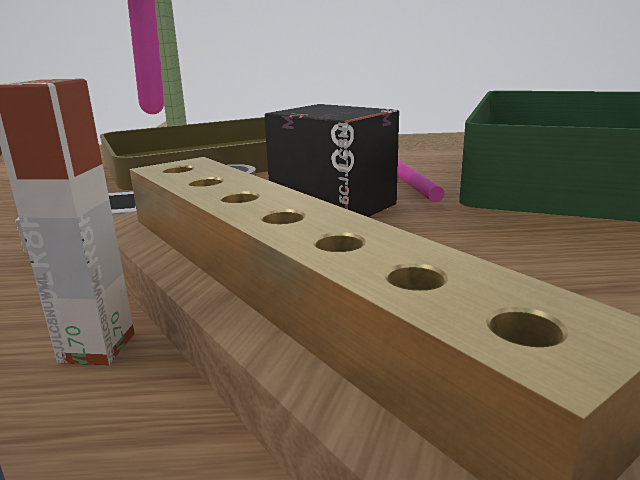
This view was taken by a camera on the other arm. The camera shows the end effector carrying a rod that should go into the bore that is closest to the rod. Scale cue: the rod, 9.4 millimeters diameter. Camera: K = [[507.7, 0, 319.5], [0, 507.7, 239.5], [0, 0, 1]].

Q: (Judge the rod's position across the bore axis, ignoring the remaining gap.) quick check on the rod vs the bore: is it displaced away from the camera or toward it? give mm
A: away from the camera, 4.0 mm

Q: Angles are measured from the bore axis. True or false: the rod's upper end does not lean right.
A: false

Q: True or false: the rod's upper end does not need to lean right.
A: true

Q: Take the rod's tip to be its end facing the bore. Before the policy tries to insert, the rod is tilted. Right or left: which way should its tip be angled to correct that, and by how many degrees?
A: Right, 2.6 degrees

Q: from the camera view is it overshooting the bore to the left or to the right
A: to the left

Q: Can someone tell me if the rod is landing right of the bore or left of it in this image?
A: It's landing left of it.
